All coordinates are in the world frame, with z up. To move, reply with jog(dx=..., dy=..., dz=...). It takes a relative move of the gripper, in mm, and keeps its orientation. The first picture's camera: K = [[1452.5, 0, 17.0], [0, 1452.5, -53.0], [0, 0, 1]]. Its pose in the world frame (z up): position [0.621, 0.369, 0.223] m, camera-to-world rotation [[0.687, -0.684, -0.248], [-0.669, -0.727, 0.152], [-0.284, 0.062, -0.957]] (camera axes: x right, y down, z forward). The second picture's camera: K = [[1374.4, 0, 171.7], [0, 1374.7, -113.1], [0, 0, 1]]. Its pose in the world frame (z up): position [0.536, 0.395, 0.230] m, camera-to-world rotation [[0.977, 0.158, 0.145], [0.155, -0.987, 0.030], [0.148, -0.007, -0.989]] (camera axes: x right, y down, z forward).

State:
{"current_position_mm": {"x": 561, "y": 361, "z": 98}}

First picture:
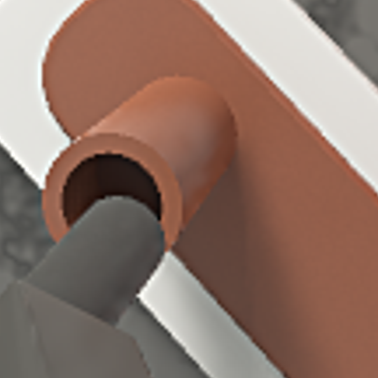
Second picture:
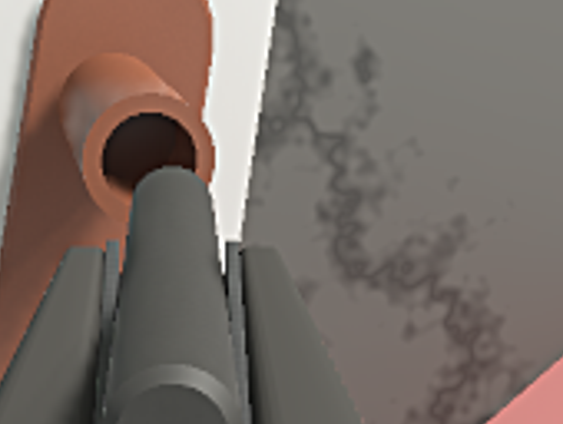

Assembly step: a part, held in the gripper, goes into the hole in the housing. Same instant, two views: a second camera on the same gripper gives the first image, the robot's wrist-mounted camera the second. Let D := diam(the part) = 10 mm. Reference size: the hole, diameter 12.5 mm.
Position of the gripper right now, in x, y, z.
{"x": 561, "y": 361, "z": 98}
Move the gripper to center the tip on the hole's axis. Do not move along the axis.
jog(dx=-2, dy=3, dz=0)
